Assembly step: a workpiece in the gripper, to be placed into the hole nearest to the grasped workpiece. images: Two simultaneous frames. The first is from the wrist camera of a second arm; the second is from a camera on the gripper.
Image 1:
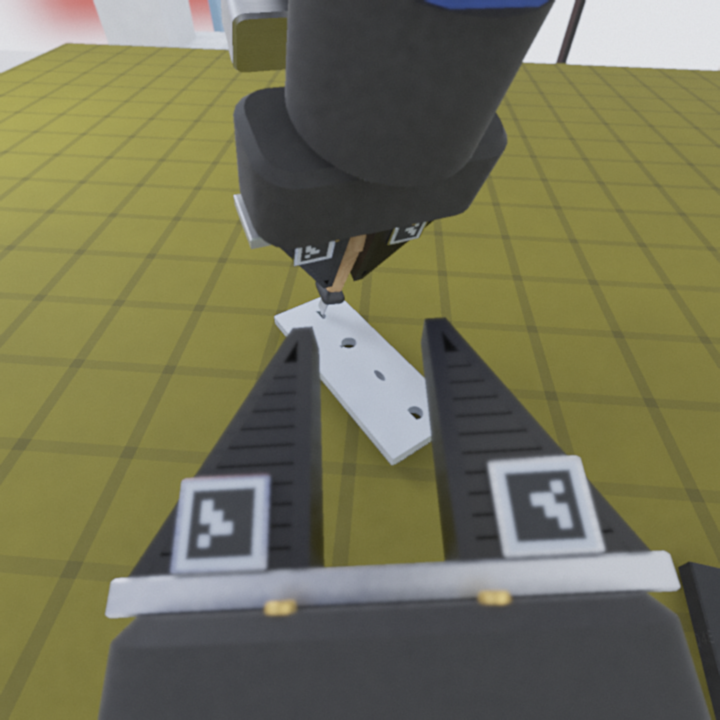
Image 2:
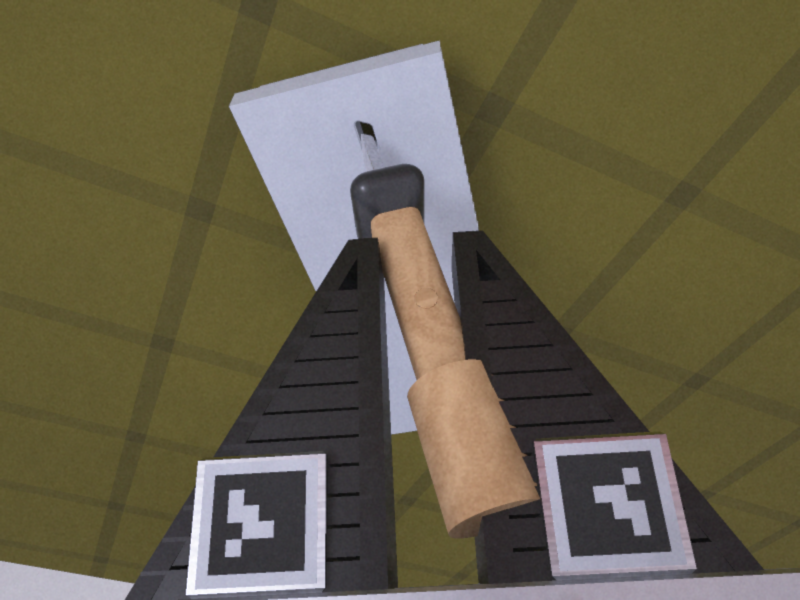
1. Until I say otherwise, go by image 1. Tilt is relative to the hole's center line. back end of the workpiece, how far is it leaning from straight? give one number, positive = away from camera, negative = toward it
-9.5°
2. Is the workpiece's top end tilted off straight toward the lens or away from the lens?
Toward the lens, 9.5 degrees.
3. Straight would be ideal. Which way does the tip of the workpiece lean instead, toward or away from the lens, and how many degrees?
Away from the lens, 9.5°
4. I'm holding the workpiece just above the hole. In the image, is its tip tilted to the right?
No
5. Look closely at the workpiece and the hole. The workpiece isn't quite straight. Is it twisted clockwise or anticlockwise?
clockwise
